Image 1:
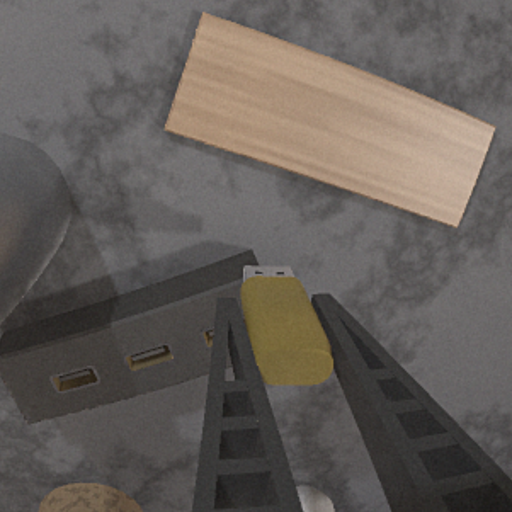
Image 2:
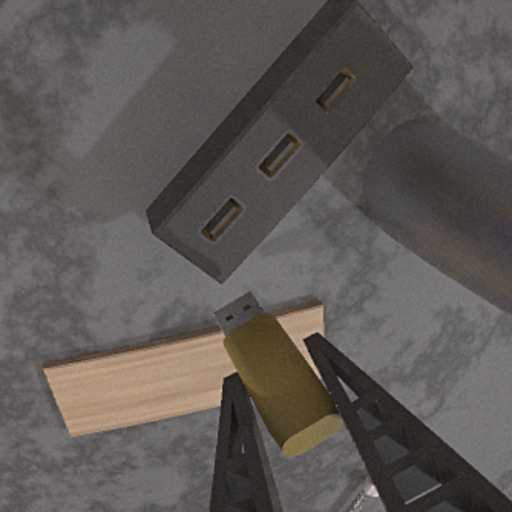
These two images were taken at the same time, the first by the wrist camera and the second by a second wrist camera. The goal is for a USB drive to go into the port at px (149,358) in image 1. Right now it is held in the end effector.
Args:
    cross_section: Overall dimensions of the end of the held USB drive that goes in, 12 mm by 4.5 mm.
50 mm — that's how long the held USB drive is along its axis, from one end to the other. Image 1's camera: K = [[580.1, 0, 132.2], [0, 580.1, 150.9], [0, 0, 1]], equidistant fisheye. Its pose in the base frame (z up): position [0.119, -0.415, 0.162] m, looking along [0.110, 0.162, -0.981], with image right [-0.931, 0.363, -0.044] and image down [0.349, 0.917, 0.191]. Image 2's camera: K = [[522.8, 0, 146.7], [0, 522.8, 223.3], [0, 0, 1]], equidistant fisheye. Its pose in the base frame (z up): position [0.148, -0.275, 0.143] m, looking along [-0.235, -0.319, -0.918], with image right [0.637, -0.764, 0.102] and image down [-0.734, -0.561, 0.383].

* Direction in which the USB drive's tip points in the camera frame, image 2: [-0.19, -0.40, 0.90]
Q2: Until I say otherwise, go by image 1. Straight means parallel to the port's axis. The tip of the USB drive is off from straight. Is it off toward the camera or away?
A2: away
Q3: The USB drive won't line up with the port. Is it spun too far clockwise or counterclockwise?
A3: It's spun 22° too far clockwise.
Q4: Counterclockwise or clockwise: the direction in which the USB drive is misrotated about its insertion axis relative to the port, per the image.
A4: clockwise
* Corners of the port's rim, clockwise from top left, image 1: x=125, y=357, x=167, y=344, x=173, y=358, x=131, y=371
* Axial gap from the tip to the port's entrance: 8 mm
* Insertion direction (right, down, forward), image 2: [-0.10, -0.38, 0.92]
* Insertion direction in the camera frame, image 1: [0.04, -0.19, 0.98]
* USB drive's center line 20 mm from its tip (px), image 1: x=275, y=303
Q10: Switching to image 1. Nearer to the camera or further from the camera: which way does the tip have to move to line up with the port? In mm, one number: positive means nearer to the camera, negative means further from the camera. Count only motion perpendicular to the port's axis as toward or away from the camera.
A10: -24
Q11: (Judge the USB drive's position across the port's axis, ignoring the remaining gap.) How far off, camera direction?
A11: 24 mm too close to the camera.
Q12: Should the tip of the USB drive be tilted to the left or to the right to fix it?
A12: The tip should be tilted to the left.
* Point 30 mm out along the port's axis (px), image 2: x=326, y=193
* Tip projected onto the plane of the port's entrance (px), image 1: x=261, y=262
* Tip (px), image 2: x=234, y=307
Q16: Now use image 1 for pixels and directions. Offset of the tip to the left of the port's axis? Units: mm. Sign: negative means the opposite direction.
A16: -35
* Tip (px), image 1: x=266, y=274
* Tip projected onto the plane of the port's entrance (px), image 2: x=227, y=293
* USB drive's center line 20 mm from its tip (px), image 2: x=261, y=350
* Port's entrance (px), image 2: x=279, y=155
